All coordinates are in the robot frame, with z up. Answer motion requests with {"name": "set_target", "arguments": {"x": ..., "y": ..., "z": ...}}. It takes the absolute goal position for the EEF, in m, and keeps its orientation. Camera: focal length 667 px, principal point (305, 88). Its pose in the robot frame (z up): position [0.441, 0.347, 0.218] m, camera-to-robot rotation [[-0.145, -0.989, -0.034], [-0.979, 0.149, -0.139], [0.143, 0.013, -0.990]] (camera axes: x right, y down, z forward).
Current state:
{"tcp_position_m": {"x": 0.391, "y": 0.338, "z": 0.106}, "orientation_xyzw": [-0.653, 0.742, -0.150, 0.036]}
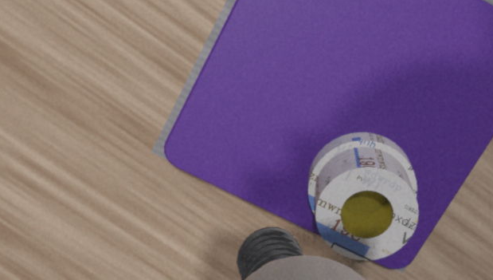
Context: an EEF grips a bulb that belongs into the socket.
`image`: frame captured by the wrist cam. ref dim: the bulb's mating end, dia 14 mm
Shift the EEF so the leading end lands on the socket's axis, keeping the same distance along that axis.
{"name": "set_target", "arguments": {"x": 0.375, "y": 0.315, "z": 0.106}}

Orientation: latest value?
[-0.653, 0.742, -0.150, 0.036]

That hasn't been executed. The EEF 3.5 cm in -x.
{"name": "set_target", "arguments": {"x": 0.356, "y": 0.338, "z": 0.106}}
